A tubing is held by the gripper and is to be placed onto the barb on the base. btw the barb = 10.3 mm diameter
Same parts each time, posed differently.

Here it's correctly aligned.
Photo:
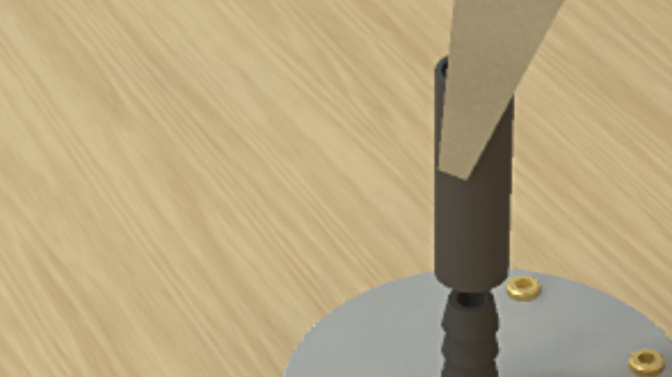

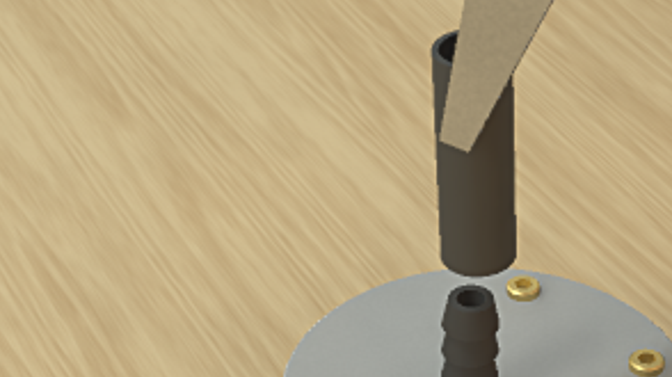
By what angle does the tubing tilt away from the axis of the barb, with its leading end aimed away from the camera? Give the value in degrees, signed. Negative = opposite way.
-0.7
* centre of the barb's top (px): [471, 298]
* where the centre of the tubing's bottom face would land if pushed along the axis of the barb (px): [477, 310]
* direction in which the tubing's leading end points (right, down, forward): [0.12, 0.79, 0.60]

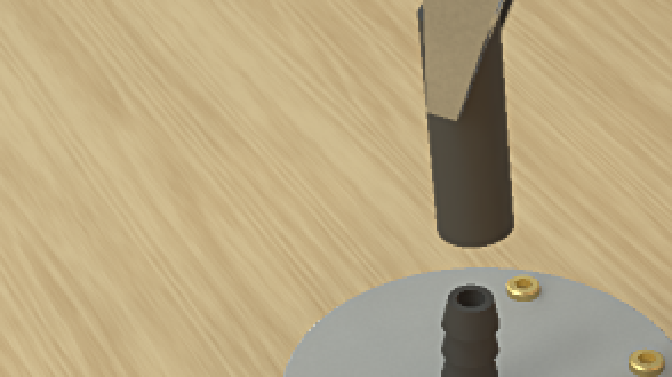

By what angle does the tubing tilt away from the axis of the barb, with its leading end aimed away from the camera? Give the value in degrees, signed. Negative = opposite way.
-3.8
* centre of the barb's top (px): [471, 298]
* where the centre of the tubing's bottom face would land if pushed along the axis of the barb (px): [474, 314]
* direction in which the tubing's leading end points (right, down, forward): [0.15, 0.82, 0.55]

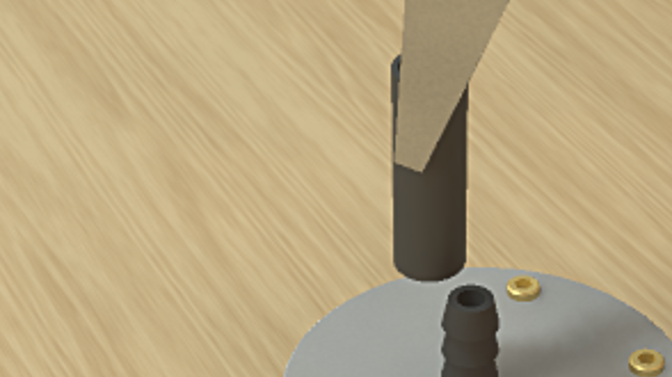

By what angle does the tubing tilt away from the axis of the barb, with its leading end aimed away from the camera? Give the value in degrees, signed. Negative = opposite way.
0.0
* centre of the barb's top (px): [471, 298]
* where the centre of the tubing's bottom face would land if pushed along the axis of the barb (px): [429, 265]
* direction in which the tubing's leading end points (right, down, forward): [0.08, 0.78, 0.62]

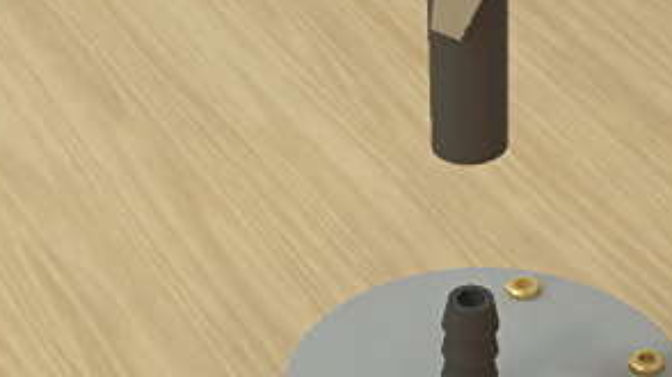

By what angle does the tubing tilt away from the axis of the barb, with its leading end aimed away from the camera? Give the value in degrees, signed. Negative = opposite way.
-0.5
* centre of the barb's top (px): [471, 298]
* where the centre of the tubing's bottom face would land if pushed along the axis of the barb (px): [467, 284]
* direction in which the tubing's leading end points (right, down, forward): [0.11, 0.79, 0.61]

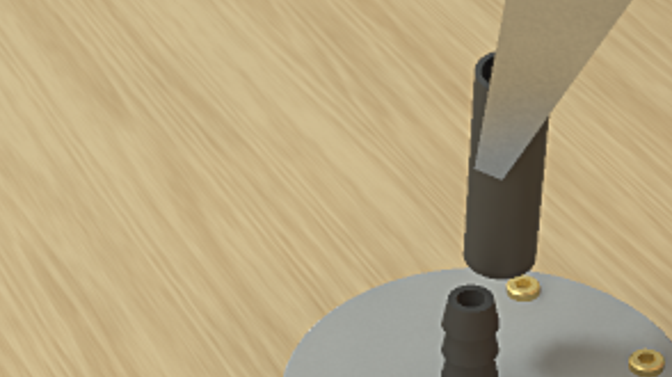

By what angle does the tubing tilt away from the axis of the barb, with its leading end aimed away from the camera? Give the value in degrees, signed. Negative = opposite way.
4.9
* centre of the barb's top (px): [471, 298]
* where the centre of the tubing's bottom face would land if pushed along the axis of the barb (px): [499, 263]
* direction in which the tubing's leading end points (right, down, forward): [0.06, 0.72, 0.69]

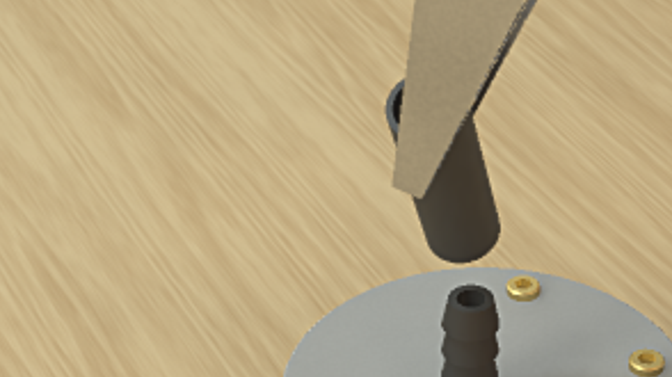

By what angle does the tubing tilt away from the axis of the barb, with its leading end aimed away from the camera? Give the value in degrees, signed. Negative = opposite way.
25.7
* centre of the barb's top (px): [471, 298]
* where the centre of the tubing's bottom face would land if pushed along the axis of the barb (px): [462, 297]
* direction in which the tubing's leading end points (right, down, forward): [0.27, 0.43, 0.86]

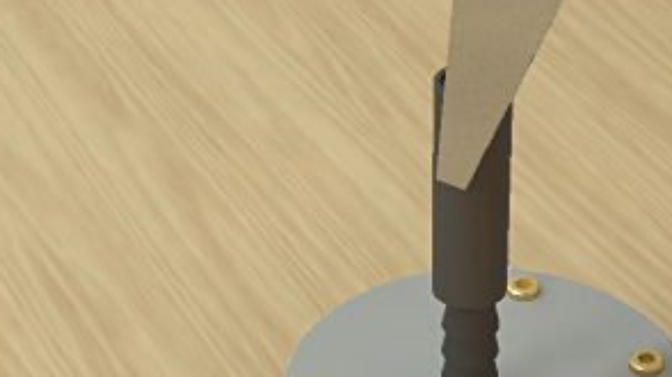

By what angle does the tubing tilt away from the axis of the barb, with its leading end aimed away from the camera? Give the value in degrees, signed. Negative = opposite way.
-3.3
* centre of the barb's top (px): [471, 298]
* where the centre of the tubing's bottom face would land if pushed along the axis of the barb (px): [469, 312]
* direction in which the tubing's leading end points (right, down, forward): [0.07, 0.82, 0.57]
